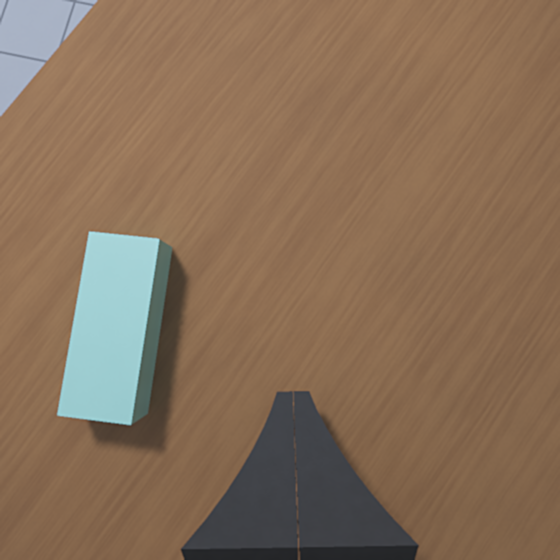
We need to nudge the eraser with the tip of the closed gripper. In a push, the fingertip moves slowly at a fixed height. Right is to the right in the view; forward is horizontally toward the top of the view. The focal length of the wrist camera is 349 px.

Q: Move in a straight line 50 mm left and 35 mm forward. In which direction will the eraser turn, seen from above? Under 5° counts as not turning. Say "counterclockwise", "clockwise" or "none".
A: counterclockwise

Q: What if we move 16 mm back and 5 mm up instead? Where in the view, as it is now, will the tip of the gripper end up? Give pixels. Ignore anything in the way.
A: (293, 459)

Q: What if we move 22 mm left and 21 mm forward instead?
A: (221, 328)

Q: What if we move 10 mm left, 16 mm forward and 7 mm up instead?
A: (259, 345)

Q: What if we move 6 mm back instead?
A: (293, 418)

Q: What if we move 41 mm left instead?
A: (160, 396)
